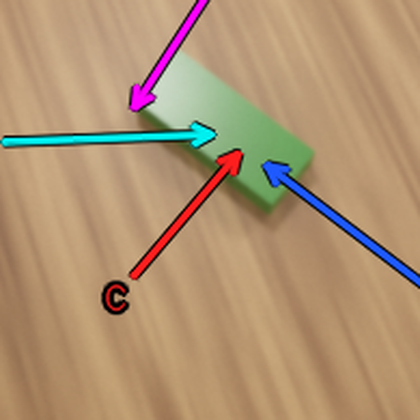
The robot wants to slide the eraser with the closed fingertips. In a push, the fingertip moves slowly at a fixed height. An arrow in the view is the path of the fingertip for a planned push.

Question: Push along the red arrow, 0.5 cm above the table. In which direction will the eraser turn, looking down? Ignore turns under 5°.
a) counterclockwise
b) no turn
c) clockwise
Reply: a
